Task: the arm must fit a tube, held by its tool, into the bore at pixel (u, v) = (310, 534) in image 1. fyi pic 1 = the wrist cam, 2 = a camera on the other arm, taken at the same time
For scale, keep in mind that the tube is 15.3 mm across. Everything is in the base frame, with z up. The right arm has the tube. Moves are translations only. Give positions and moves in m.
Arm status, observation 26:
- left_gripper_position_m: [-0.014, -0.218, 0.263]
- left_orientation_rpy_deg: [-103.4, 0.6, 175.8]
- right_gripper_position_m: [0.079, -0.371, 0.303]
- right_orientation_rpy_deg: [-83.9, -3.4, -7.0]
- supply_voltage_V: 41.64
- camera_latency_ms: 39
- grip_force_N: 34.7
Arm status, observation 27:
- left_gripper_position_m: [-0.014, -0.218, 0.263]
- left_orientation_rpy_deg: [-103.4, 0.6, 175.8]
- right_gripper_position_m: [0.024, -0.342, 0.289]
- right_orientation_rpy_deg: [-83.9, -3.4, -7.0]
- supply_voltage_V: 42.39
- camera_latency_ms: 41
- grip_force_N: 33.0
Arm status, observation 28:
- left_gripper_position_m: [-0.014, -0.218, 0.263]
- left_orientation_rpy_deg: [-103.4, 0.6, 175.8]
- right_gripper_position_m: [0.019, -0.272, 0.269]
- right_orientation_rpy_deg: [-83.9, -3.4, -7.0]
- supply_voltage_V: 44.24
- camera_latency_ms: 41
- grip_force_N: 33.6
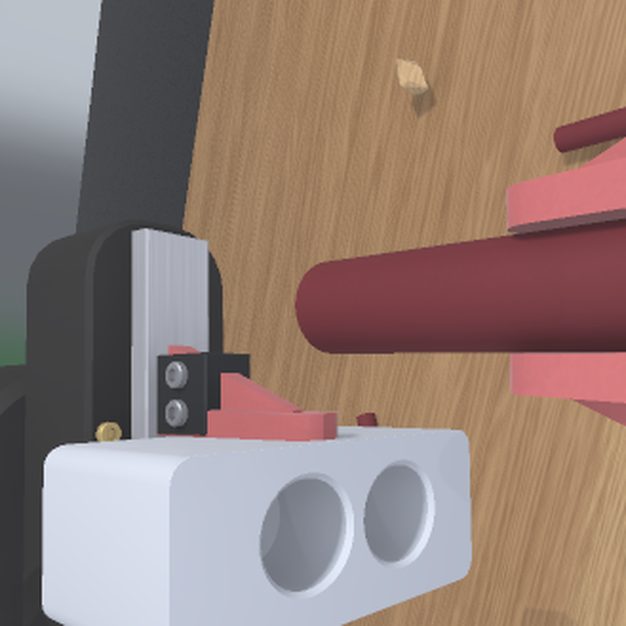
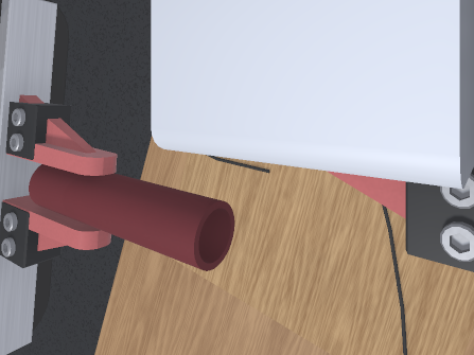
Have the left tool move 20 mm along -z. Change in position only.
[0.000, 0.000, -0.020]

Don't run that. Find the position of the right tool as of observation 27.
[0.024, -0.342, 0.289]
